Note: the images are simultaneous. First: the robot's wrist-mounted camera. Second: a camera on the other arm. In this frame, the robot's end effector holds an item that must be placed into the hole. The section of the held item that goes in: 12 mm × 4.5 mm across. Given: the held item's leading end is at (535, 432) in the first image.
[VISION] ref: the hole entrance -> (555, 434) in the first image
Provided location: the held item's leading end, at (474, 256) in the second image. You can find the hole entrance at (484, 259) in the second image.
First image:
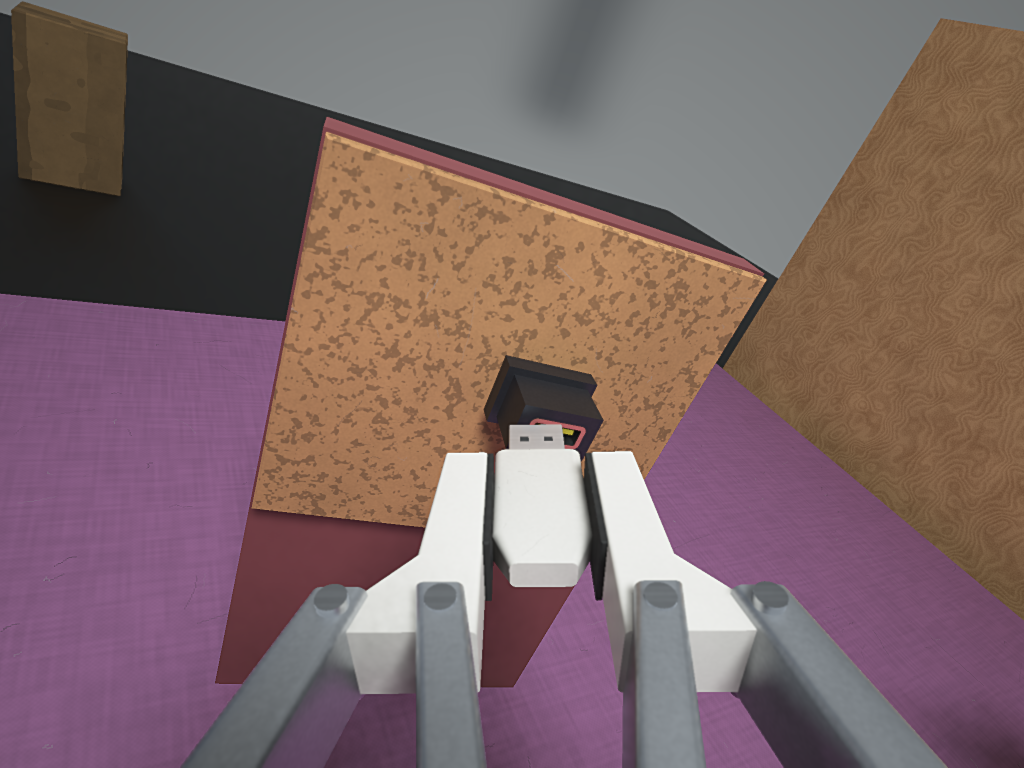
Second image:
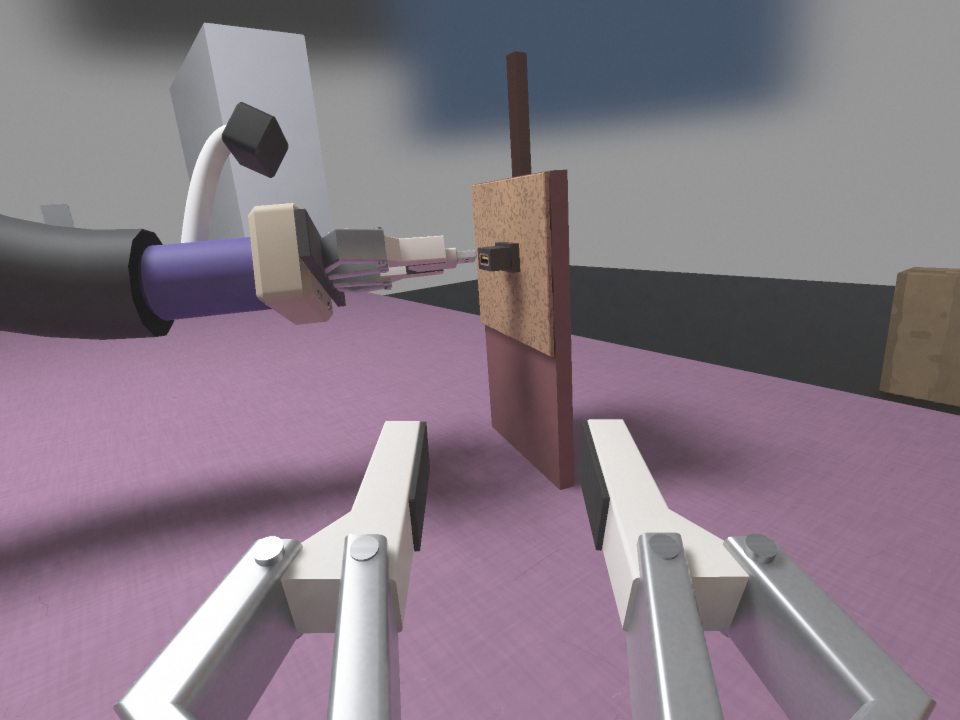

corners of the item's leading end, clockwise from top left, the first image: (509, 424), (561, 423), (561, 439), (509, 440)
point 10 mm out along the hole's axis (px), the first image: (566, 461)
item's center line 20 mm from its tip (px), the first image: (538, 489)
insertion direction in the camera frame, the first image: [-0.19, -0.55, 0.81]
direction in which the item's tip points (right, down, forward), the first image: [0.00, -0.51, 0.86]
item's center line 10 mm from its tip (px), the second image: (459, 257)
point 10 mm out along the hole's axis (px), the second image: (468, 261)
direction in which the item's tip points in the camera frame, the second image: [0.98, -0.12, 0.13]
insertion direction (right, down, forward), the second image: [0.93, -0.17, 0.33]
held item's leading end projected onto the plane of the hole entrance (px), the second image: (479, 255)
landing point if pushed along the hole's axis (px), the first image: (532, 423)
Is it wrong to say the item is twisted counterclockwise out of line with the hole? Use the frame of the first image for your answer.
No
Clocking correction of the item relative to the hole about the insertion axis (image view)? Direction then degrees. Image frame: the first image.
CW 21 deg
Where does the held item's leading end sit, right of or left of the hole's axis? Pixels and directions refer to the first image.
left
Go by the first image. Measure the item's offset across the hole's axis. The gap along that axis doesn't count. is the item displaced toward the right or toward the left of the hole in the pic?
toward the left
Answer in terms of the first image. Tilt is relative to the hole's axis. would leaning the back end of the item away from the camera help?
yes
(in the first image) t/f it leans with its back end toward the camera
true
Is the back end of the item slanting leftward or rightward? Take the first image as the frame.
It slants leftward.
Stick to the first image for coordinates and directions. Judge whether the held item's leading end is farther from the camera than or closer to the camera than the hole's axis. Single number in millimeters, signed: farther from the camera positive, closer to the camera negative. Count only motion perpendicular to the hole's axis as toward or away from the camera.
-5.8
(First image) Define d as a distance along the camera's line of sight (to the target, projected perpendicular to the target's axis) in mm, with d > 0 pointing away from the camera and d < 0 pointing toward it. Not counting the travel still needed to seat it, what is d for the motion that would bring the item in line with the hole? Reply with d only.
5.8
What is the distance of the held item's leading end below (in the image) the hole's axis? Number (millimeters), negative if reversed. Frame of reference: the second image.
-2.6
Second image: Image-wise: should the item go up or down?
Down
